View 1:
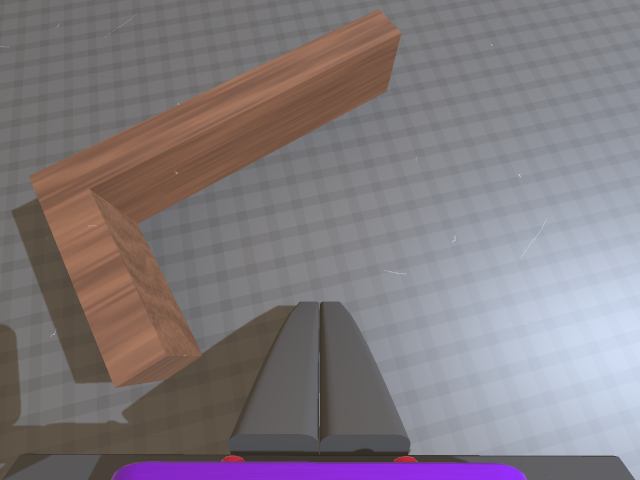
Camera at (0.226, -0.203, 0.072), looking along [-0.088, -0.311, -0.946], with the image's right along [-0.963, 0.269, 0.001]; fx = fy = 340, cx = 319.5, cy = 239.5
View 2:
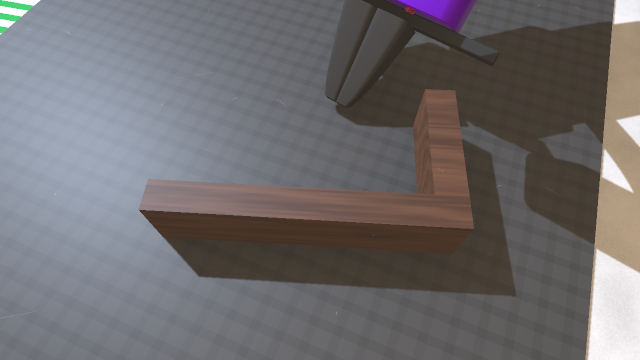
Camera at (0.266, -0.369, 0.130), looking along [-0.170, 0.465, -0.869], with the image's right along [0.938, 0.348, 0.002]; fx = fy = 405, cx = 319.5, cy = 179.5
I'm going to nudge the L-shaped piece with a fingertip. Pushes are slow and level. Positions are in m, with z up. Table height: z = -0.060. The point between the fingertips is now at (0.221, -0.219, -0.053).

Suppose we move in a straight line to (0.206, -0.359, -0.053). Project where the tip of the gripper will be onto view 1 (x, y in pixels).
(273, 23)

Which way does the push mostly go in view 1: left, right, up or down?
up

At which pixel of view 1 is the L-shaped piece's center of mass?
(210, 169)

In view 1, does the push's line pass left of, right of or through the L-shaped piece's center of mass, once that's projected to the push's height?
Right of it

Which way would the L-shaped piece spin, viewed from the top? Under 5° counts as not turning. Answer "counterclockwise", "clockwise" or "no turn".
counterclockwise
